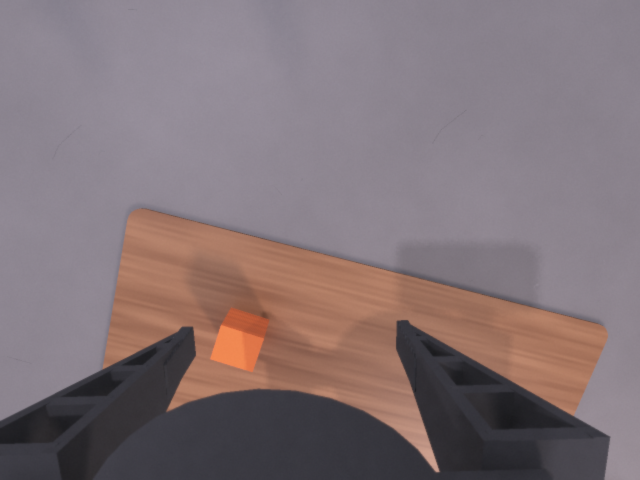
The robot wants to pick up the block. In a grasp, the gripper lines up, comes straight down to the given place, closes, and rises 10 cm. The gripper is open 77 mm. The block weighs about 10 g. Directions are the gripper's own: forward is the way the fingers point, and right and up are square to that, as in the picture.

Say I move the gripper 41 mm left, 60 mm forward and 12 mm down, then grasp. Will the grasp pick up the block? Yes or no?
No
